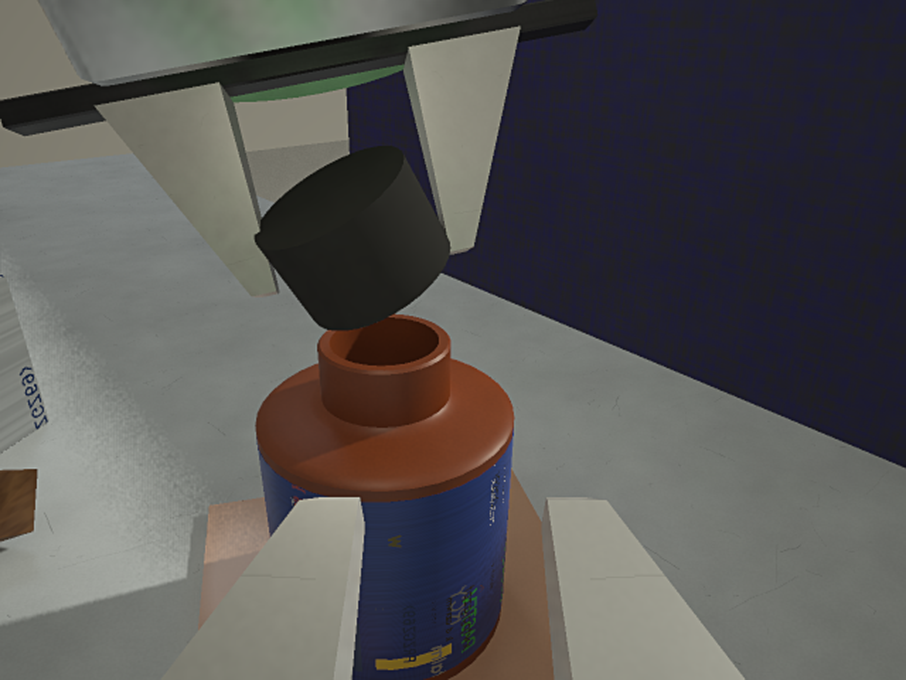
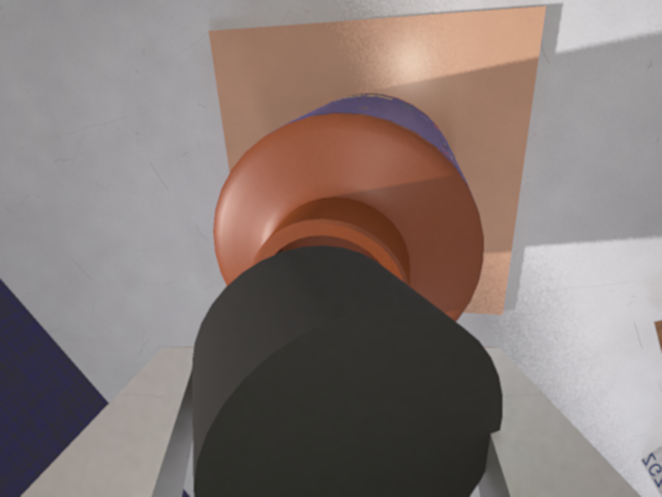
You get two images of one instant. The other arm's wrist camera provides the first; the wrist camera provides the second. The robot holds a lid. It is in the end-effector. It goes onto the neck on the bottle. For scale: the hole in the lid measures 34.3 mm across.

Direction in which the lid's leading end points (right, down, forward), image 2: [-0.31, -0.29, 0.91]
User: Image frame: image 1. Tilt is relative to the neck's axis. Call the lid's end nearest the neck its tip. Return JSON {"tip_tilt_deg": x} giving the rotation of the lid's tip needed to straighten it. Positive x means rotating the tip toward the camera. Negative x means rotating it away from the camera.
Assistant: {"tip_tilt_deg": 10}
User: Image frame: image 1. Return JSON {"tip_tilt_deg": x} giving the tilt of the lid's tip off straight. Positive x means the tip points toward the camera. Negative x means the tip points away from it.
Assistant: {"tip_tilt_deg": -10}
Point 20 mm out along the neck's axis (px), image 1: (382, 264)
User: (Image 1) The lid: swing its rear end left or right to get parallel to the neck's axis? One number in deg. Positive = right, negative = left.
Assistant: 27
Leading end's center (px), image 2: (311, 353)
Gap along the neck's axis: 16.6 mm
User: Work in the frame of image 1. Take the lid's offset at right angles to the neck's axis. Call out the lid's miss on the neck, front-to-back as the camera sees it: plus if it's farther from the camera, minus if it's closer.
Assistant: +0.8 mm
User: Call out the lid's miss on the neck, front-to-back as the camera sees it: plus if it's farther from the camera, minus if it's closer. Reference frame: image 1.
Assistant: +0.8 mm
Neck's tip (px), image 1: (384, 339)
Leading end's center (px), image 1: (380, 276)
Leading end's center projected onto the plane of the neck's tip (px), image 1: (382, 338)
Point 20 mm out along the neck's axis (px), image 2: (303, 361)
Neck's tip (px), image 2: (326, 297)
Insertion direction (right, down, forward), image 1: [-0.02, 0.90, 0.44]
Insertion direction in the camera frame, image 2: [0.17, -0.40, 0.90]
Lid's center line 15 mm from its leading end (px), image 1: (348, 226)
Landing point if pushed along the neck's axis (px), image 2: (328, 301)
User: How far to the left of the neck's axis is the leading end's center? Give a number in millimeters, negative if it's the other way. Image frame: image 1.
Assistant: 0.6
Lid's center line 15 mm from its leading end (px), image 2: (341, 410)
